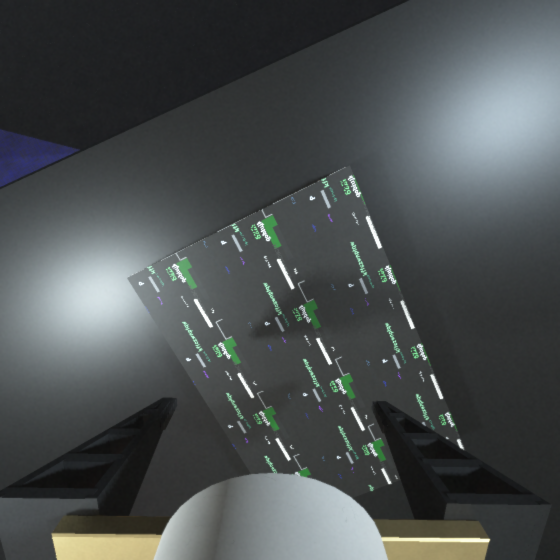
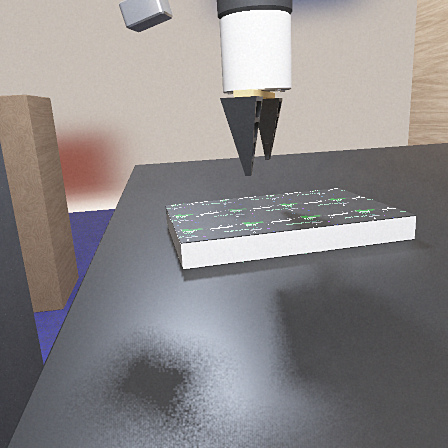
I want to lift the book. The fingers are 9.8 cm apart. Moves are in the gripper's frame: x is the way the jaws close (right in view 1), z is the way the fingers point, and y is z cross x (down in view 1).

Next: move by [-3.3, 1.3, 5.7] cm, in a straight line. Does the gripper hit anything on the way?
Yes.
